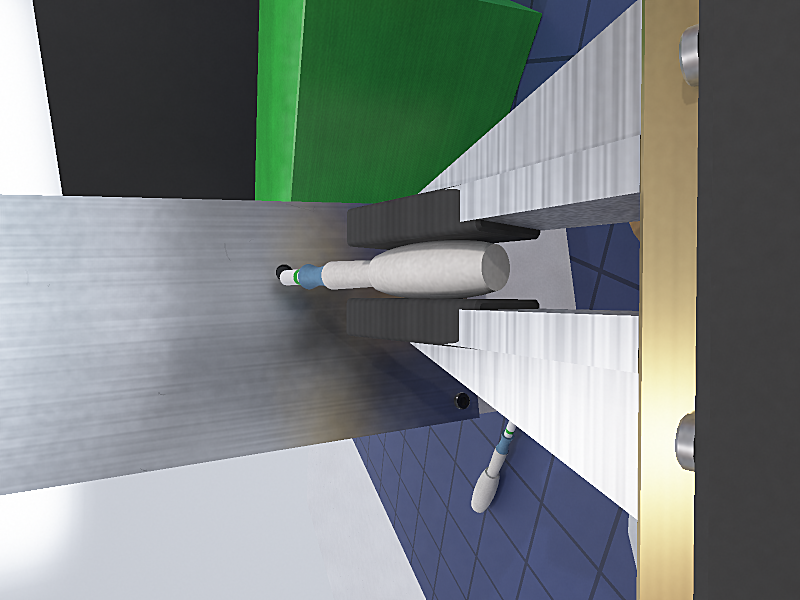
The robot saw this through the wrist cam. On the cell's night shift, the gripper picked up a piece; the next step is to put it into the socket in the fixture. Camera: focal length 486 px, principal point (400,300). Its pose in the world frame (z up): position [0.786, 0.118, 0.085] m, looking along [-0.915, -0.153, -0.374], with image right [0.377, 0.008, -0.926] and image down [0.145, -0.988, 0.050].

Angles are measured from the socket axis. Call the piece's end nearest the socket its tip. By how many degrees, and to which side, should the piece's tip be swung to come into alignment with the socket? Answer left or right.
21 degrees, right
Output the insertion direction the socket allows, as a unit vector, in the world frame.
[-0.96, -0.27, 0.00]
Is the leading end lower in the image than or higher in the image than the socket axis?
lower
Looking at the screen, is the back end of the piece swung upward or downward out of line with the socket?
downward
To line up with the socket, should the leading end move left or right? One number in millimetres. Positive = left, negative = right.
-1.0
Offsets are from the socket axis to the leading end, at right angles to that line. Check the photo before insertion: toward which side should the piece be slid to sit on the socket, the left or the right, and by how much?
The right, 1.0 mm
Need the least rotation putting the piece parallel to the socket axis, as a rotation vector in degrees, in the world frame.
[5, -19, 8]
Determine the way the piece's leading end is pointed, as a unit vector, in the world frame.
[-0.93, -0.11, 0.34]
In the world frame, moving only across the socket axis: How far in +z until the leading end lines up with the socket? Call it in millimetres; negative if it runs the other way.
-1.3
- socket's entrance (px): (284,272)
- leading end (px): (284,277)
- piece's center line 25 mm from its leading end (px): (346,274)
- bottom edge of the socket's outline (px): (284,280)
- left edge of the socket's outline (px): (276,272)
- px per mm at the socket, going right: 4.0
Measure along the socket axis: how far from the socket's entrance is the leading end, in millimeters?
Unclear from nearly end-on: roughly 0 to 14 mm. A side view would settle it.
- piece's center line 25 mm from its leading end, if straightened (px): (304,256)
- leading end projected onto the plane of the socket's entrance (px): (280,283)
